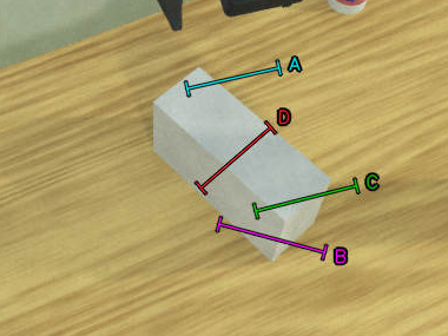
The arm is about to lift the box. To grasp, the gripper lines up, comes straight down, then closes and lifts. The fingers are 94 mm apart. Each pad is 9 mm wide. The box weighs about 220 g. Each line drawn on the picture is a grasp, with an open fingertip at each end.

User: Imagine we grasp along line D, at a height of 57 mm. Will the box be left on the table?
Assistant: No
